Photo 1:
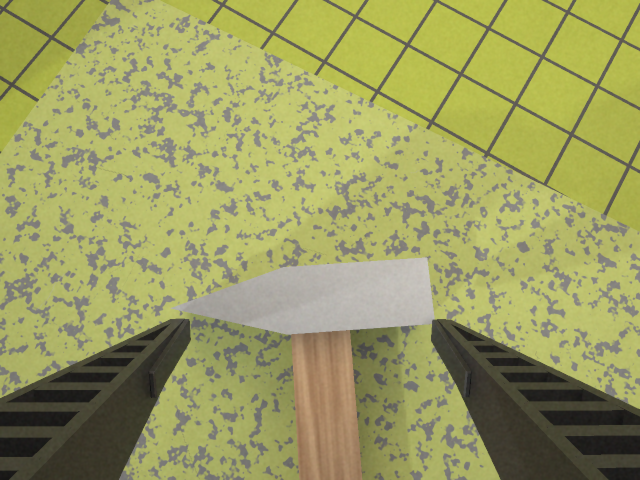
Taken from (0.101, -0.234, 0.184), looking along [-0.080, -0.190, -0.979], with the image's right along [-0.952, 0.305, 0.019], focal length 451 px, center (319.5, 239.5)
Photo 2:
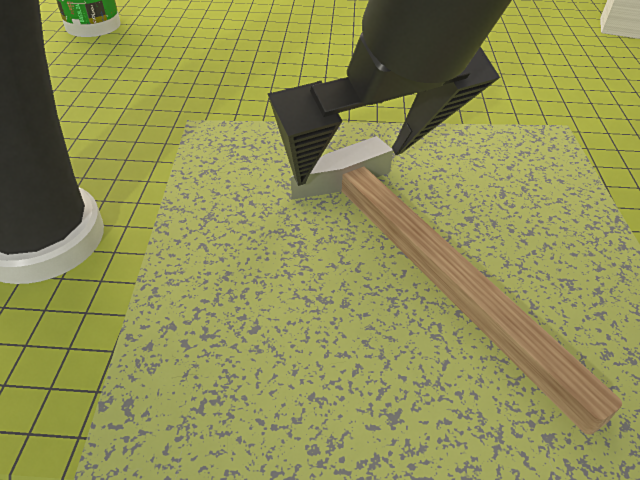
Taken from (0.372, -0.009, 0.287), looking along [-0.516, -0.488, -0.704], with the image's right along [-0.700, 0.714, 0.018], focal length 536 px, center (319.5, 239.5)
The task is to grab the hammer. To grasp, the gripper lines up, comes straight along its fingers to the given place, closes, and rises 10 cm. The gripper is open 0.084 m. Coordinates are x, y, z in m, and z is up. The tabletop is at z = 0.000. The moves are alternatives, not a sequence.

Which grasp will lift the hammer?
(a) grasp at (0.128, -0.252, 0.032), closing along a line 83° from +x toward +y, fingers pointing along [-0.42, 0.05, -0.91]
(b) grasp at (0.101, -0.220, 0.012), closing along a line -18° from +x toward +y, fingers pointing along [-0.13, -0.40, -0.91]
(b)
